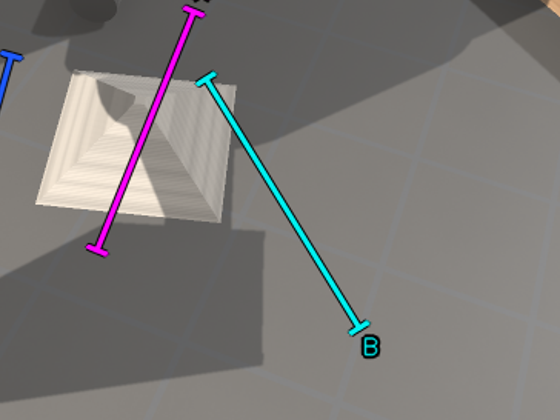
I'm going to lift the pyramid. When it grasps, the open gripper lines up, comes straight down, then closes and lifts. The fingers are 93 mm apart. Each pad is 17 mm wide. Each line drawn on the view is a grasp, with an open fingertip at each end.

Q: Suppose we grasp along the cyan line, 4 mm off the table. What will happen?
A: A finger hits the pyramid on the way in.
